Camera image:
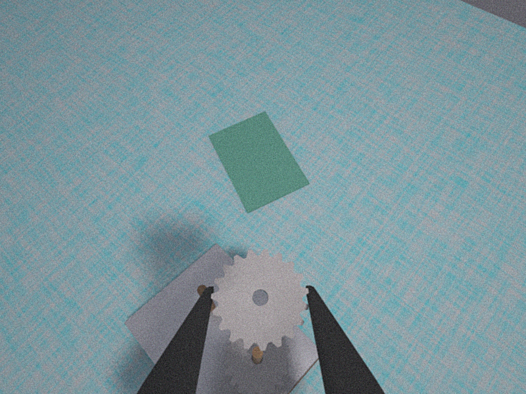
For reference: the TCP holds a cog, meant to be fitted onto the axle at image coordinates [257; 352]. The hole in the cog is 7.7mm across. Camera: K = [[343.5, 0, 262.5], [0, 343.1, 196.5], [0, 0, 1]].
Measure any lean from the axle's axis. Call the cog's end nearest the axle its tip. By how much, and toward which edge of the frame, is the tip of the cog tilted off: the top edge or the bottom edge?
11° toward the top edge
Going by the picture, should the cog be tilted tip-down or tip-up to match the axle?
tip-down
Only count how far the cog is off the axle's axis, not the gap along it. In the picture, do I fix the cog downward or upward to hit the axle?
Fix it downward in the picture.
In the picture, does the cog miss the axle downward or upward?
It misses upward in the picture.
